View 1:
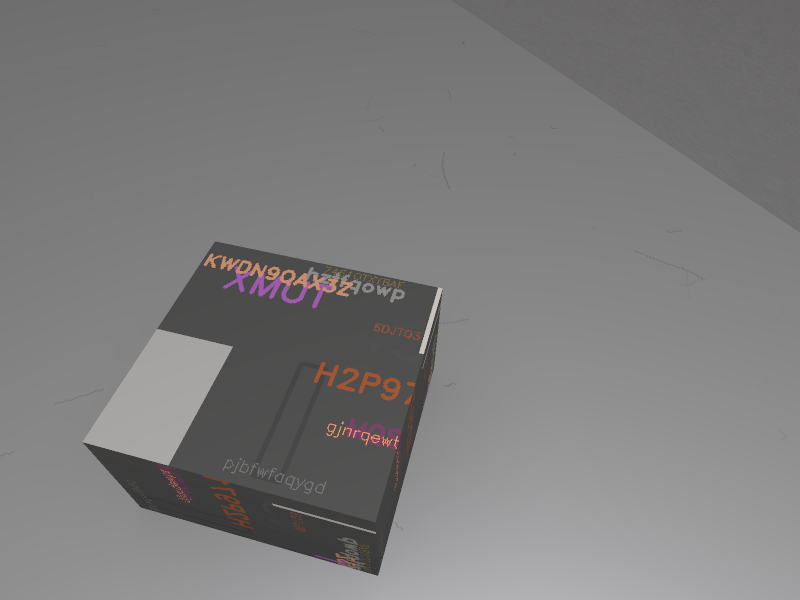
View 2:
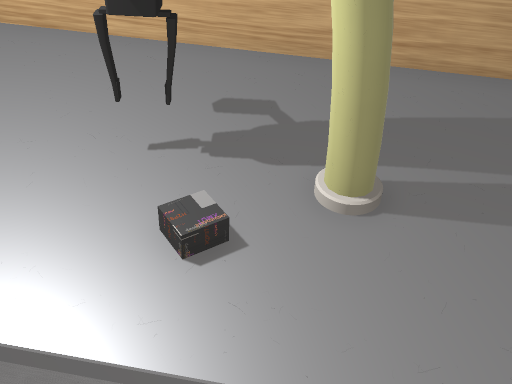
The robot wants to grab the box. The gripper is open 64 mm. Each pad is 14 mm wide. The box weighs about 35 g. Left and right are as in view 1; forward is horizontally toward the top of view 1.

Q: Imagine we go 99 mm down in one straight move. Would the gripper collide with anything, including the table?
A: Yes.
